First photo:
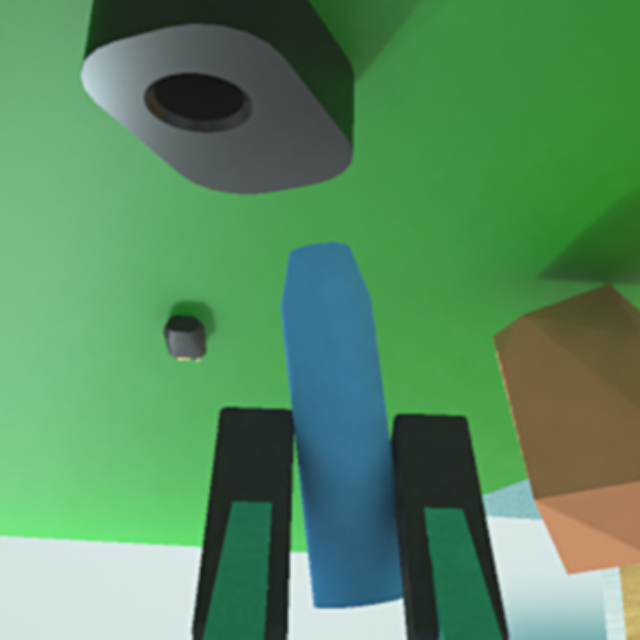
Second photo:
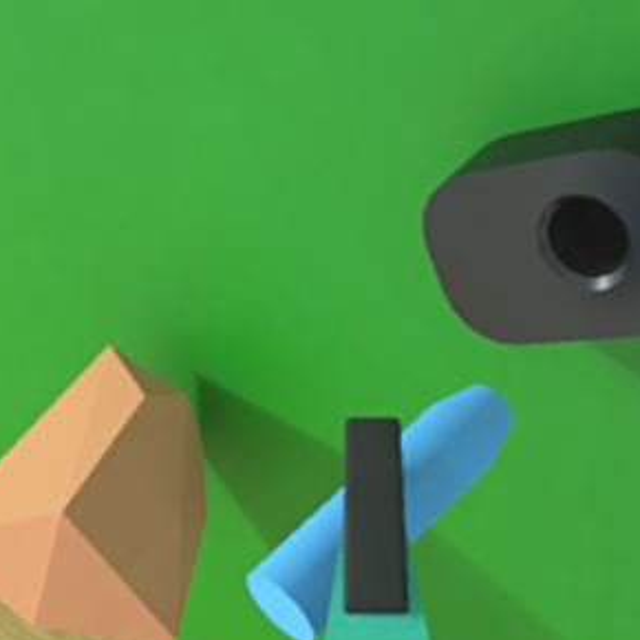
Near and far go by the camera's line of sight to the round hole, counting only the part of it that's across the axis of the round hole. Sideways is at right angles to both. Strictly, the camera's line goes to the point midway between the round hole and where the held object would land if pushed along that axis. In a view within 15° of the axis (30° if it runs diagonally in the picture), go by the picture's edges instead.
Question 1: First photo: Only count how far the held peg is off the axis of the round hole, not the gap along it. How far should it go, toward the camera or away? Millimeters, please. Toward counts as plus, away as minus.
+1.8 mm

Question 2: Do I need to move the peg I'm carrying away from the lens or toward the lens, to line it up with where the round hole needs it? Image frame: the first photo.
I need to move it toward the lens.

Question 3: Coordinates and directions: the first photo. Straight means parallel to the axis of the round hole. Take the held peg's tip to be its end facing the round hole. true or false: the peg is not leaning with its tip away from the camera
true

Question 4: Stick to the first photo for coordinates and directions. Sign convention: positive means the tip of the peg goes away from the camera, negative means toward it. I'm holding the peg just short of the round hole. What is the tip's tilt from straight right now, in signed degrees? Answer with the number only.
-9

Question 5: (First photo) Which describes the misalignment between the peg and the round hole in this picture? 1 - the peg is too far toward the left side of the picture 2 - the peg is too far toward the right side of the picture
2

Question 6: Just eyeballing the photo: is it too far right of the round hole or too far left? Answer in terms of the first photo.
It's too far right.

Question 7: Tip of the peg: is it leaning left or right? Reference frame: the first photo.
Left.
